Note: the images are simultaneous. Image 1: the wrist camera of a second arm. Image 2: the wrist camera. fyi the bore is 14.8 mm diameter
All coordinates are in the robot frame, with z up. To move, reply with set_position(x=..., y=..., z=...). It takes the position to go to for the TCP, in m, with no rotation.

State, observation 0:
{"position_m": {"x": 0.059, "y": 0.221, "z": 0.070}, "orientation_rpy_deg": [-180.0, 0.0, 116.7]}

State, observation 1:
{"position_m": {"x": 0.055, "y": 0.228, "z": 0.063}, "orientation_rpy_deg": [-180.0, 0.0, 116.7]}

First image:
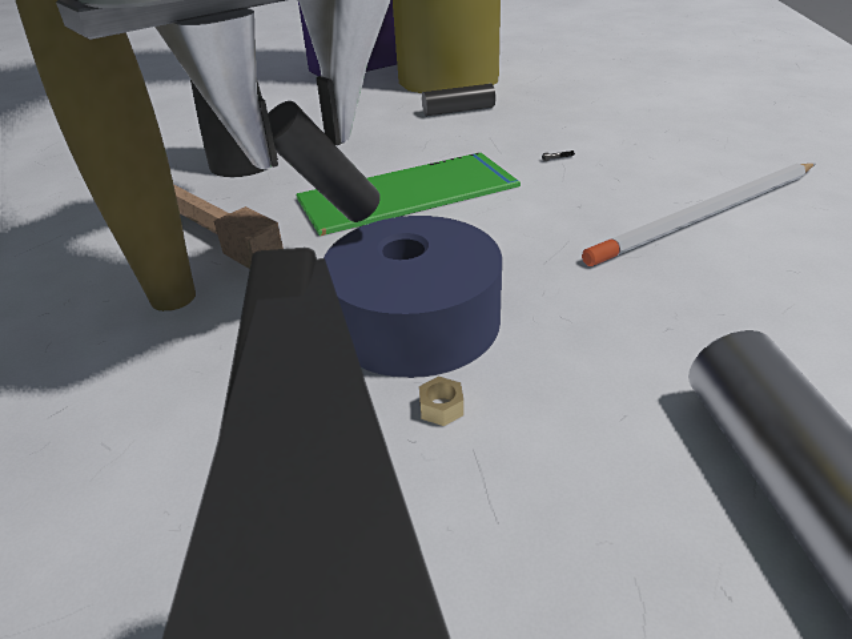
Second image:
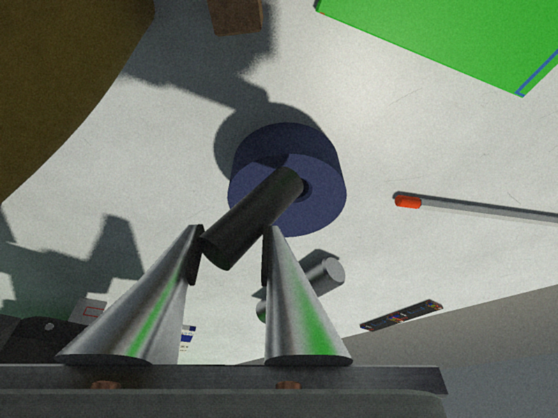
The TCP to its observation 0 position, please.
set_position(x=0.059, y=0.221, z=0.070)
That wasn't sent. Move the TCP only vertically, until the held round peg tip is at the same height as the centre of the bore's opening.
set_position(x=0.055, y=0.228, z=0.051)
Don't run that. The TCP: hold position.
set_position(x=0.055, y=0.228, z=0.063)
